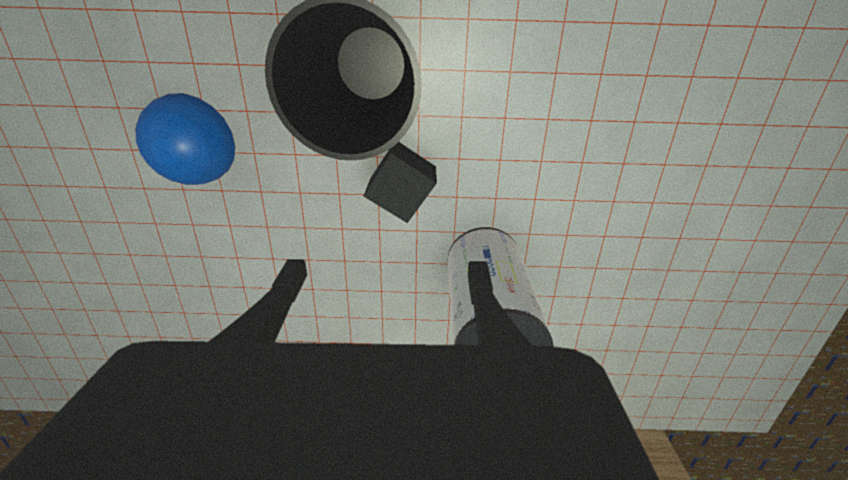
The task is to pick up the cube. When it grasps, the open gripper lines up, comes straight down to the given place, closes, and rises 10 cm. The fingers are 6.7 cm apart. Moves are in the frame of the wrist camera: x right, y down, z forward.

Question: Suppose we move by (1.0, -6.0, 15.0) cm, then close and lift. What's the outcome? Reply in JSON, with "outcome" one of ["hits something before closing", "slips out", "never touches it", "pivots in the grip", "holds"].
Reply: {"outcome": "hits something before closing"}
